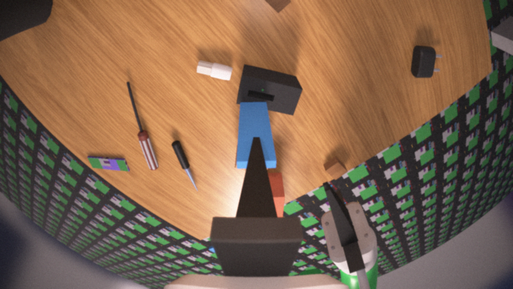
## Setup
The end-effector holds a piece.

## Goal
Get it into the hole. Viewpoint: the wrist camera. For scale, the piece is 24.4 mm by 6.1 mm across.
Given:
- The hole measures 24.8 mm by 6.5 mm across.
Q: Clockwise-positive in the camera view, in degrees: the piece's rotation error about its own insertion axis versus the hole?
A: -13.2°
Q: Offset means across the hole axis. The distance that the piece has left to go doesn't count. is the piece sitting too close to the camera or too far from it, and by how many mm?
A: too far from the camera, 8.7 mm
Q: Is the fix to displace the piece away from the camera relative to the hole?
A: No
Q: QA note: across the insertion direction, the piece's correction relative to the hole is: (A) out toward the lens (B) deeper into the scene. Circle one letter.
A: A
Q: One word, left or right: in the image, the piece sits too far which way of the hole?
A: left
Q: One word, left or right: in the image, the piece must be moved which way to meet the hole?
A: right
